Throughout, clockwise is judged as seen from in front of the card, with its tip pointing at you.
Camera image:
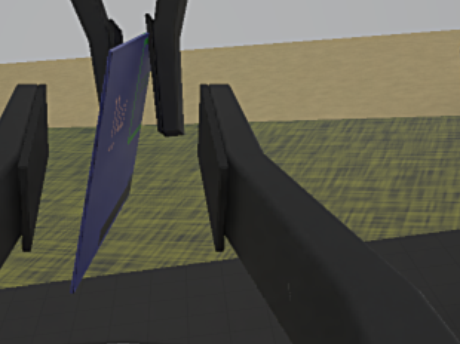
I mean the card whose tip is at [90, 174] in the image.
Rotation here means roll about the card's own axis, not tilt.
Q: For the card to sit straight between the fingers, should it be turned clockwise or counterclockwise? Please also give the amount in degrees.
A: 18.1° counterclockwise
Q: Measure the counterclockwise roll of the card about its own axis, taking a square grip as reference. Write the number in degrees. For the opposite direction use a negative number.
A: -18.1
